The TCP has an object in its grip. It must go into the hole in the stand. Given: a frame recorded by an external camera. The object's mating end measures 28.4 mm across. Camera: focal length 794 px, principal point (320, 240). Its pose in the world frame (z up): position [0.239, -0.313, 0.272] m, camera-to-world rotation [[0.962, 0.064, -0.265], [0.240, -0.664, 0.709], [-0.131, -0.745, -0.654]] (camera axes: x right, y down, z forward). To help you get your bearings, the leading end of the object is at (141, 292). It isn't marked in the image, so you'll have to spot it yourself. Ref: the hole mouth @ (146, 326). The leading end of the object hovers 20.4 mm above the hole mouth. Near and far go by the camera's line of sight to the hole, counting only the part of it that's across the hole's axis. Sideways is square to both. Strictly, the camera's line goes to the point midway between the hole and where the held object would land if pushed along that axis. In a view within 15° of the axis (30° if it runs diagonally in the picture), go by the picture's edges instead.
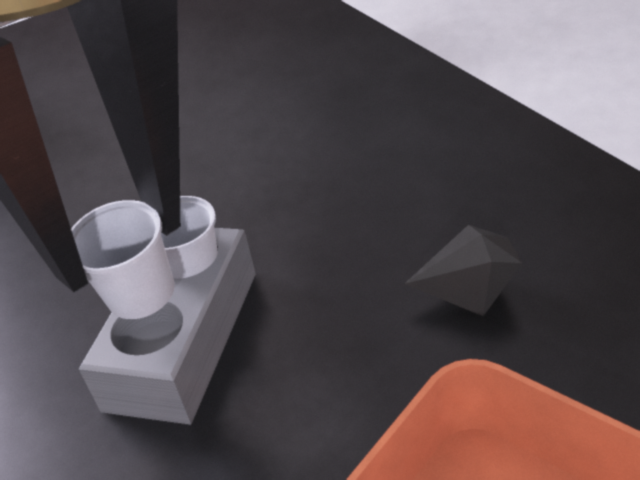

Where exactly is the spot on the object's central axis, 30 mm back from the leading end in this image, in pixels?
(116, 241)

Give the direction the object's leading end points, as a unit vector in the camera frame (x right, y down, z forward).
[0.16, 0.70, 0.70]

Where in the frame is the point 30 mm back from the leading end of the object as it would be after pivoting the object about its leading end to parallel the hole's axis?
(119, 237)

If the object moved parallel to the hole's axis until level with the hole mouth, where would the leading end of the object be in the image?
(154, 325)

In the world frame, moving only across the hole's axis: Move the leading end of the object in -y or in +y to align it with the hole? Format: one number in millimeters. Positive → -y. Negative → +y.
1.0

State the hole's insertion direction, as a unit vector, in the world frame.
[0.00, 0.00, -1.00]

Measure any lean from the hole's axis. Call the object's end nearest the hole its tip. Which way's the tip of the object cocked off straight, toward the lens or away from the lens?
Away

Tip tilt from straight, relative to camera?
3° away from the camera.

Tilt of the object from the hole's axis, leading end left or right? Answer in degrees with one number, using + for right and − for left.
3

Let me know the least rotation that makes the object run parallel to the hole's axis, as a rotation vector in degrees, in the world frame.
[-4, 1, 0]

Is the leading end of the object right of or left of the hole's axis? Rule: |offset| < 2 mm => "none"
Right

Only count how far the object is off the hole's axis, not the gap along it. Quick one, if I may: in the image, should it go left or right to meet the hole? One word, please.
left

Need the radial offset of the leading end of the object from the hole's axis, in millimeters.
3.3 mm
